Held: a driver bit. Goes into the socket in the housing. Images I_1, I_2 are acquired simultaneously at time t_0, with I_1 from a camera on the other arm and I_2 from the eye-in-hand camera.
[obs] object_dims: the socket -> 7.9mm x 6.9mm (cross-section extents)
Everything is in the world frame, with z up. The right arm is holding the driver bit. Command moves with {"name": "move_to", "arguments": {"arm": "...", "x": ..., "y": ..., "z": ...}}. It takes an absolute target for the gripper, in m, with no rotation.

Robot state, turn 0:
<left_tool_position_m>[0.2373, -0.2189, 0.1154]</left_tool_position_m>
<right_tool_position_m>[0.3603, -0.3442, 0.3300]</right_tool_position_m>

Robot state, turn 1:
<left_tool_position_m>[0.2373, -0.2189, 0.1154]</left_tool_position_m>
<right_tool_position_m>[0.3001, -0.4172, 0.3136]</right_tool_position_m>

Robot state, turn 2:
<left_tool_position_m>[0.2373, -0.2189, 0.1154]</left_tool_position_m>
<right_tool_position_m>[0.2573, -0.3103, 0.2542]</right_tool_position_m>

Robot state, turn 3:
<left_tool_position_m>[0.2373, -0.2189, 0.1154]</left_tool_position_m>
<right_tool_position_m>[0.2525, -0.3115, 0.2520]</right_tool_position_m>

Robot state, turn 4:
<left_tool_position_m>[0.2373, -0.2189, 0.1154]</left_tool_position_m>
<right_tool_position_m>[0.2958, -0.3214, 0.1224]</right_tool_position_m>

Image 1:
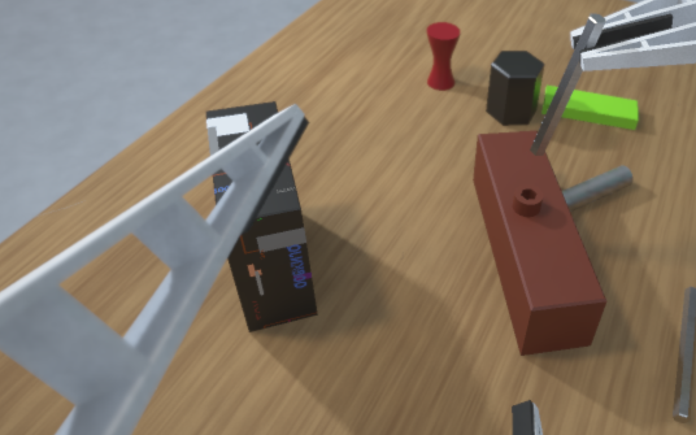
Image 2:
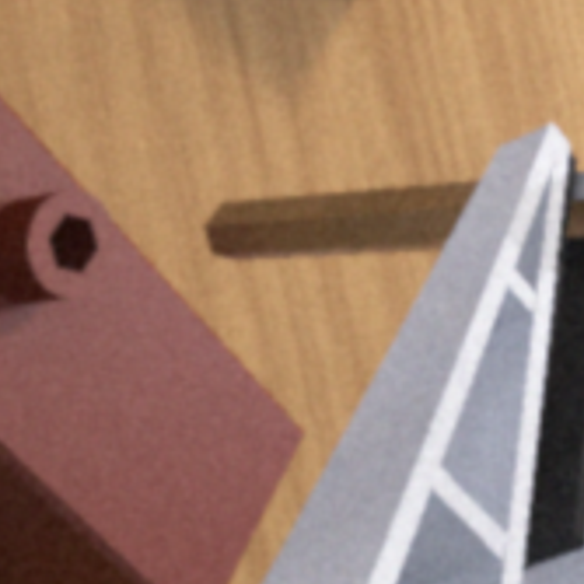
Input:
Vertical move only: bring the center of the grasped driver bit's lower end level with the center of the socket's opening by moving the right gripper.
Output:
{"name": "move_to", "arguments": {"arm": "right", "x": 0.2958, "y": -0.3214, "z": 0.0973}}
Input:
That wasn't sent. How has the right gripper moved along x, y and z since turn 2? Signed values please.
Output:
[0.0385, -0.0111, -0.1318]
